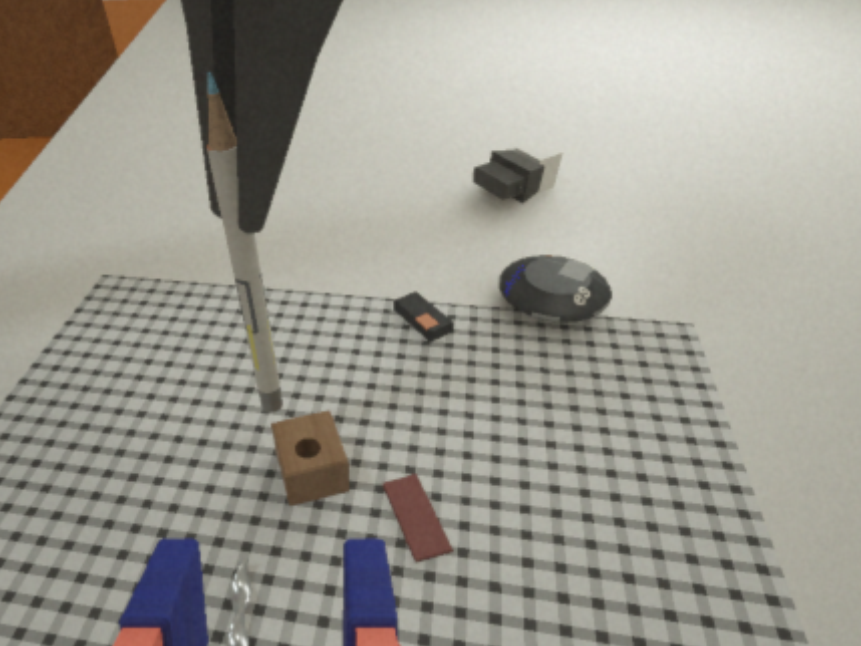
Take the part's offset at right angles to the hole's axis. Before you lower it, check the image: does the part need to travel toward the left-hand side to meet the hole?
No
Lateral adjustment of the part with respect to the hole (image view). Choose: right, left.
Right
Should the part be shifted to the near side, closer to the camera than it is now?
Yes
